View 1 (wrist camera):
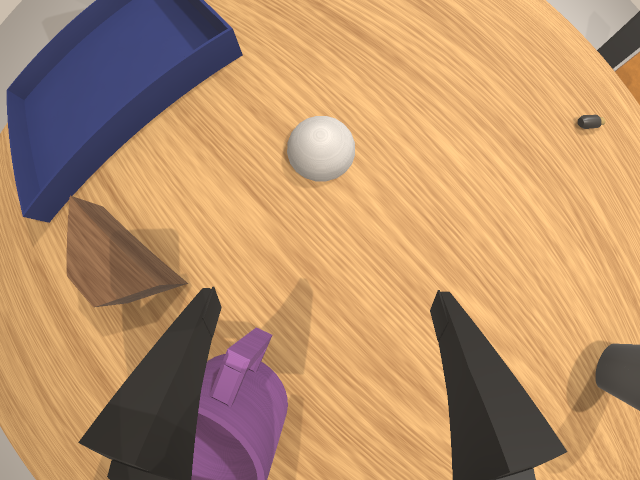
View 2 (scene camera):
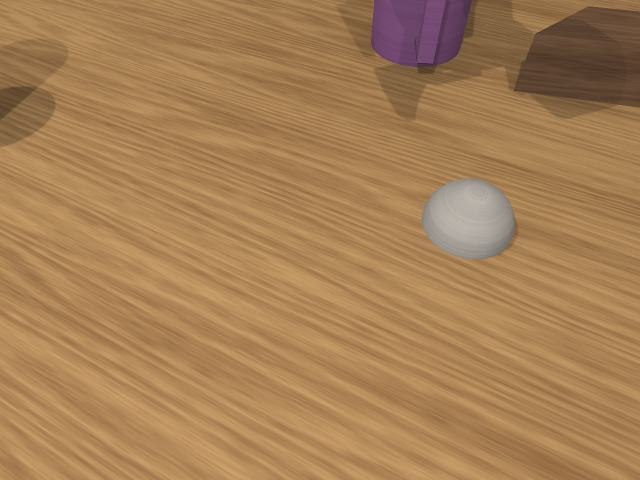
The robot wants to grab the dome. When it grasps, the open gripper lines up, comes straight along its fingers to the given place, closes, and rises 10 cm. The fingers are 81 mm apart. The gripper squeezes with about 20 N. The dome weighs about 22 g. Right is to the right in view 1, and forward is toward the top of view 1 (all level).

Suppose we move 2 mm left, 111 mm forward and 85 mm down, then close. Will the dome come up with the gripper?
No

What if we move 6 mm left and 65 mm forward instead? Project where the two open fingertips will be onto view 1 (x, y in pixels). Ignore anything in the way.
[213, 135] and [410, 135]

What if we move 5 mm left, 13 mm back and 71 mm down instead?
[251, 309] and [385, 312]

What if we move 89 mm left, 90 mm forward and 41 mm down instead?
[122, 141] and [238, 129]

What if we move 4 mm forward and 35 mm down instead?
[242, 284] and [409, 286]

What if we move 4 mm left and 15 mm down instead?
[220, 294] and [412, 297]

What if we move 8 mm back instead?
[218, 318] and [433, 322]

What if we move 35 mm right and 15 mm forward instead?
[311, 257] and [509, 258]

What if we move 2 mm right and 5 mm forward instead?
[222, 284] and [437, 287]
